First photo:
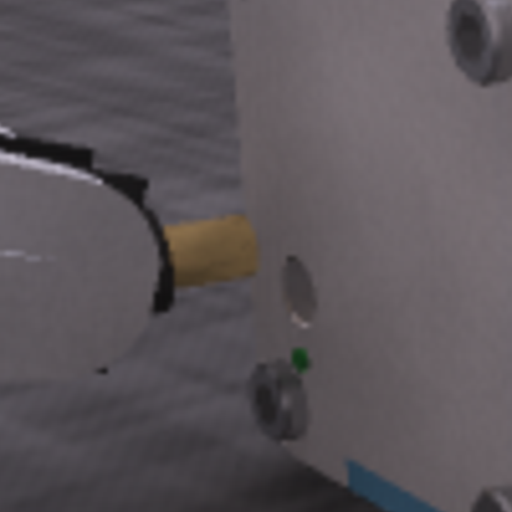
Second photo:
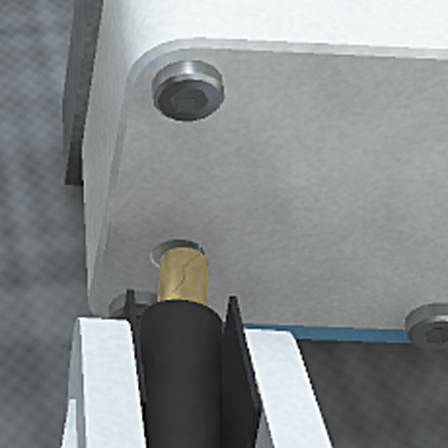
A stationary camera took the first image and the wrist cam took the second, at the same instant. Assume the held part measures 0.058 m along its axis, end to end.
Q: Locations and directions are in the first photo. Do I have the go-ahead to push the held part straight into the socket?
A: Not yet. Tilt the held part's tail end 2° toward the bottom of the picture and 7° nearer to the camera, pivoting on its leading end. Shift the held part 4 mm toward the bottom of the picture and 1 mm further from the camera. Then guide it straight in.
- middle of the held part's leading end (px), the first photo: [247, 245]
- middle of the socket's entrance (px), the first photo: [297, 291]
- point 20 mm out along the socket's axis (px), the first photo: [55, 345]
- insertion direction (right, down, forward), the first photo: [0.76, -0.24, 0.60]
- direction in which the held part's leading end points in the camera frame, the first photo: [0.84, -0.20, 0.50]
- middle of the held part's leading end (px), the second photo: [184, 261]
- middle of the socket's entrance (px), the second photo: [177, 255]
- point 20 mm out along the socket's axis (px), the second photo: [197, 437]
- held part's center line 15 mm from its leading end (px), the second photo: [178, 398]
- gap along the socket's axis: 4 mm
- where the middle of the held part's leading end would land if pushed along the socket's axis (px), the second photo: [181, 230]
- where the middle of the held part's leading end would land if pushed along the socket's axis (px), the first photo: [292, 236]
